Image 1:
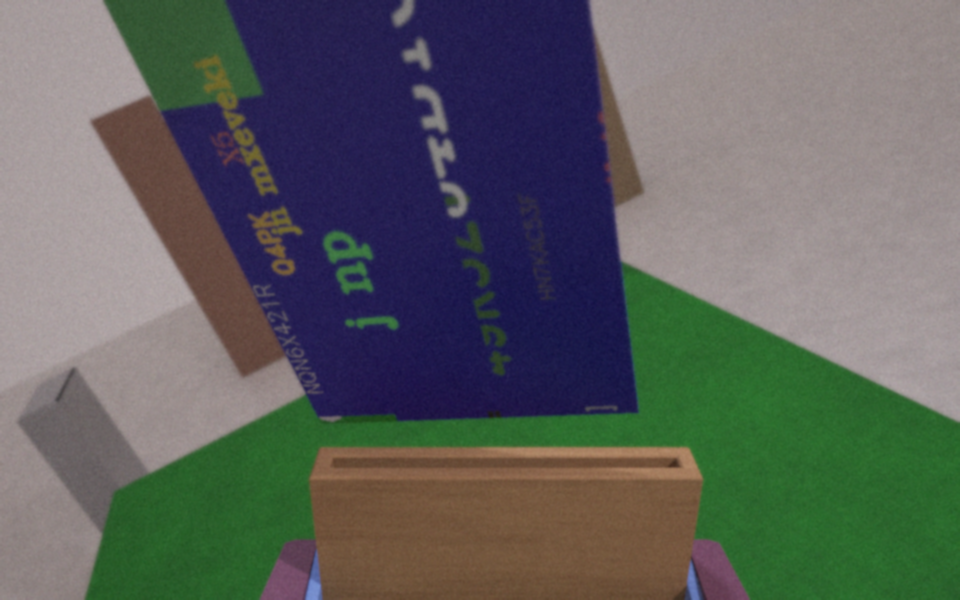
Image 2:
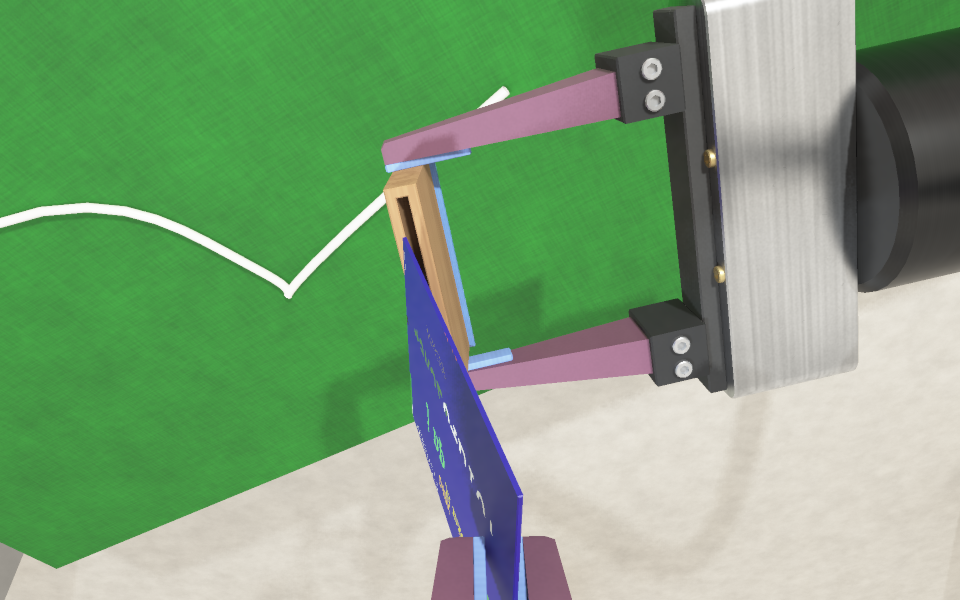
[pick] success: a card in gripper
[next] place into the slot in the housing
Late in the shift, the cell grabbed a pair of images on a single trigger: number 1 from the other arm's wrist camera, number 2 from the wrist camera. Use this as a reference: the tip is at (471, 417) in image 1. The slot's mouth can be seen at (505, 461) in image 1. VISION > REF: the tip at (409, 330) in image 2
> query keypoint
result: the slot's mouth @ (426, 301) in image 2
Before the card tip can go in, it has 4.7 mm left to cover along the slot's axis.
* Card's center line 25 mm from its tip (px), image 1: (434, 302)
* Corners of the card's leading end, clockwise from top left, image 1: (330, 420), (629, 410), (629, 414), (328, 424)
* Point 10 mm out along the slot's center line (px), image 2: (423, 316)
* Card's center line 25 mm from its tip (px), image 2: (431, 389)
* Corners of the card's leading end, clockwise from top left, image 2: (402, 242), (406, 241), (414, 407), (411, 408)
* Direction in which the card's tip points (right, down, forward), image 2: [-0.27, -0.51, 0.82]
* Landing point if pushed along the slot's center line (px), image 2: (410, 323)
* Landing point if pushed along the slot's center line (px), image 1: (471, 441)
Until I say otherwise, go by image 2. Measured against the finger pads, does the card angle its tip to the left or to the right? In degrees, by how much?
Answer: Left, 15 deg
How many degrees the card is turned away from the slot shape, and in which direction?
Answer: 10° clockwise
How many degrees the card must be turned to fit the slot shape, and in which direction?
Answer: 10° counterclockwise
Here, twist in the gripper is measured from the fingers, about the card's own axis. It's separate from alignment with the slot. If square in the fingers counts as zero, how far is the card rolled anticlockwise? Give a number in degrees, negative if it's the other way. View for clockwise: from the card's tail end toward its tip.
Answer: 0
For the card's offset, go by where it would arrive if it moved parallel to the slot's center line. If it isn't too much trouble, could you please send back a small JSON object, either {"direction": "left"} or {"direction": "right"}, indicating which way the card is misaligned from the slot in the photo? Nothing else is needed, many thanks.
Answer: {"direction": "left"}
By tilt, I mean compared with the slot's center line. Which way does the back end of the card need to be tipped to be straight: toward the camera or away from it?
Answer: The back end needs to be tipped toward the camera.
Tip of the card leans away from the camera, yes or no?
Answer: No
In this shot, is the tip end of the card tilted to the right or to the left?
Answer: It's tilted to the left.
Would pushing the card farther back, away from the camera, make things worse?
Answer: Yes
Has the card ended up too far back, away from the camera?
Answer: Yes
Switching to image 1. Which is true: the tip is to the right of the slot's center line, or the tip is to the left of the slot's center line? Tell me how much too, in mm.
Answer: Left, 5.5 mm
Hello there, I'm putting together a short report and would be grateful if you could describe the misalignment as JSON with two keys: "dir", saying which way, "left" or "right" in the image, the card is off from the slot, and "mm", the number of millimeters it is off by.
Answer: {"dir": "left", "mm": 5.5}
